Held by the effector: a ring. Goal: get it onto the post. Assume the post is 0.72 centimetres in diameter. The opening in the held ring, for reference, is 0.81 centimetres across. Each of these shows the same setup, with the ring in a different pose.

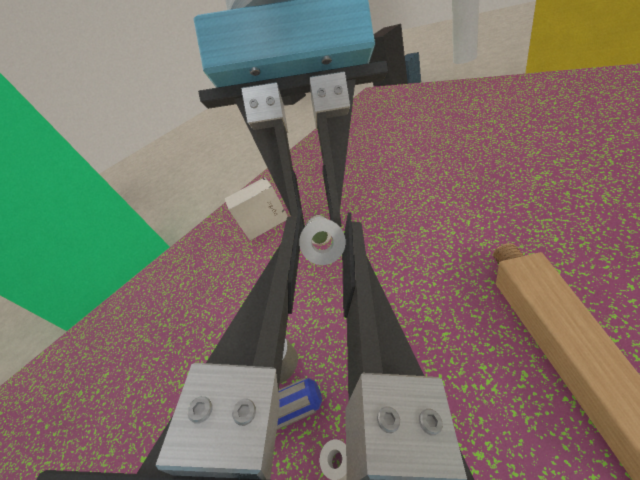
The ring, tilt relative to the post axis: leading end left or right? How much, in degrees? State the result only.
0°
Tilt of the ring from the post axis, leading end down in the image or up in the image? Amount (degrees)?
0°
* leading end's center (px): (322, 239)
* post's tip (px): (319, 235)
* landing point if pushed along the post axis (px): (321, 237)

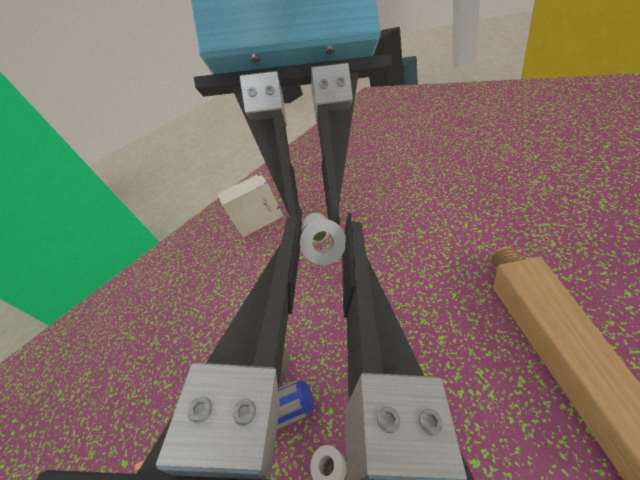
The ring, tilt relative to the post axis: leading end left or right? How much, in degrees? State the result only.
2° left
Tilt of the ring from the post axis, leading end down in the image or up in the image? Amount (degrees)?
0°
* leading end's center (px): (321, 239)
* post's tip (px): (317, 232)
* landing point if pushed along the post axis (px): (321, 239)
